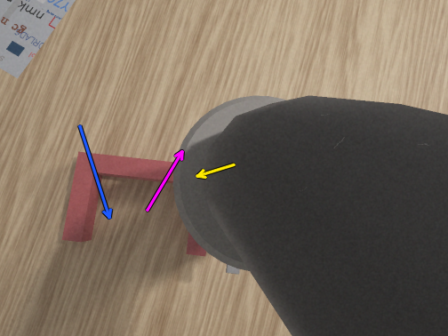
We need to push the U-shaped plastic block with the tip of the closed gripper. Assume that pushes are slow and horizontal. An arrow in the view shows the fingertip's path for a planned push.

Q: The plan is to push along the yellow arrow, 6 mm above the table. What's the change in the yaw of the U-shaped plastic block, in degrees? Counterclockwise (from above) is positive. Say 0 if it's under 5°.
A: 0
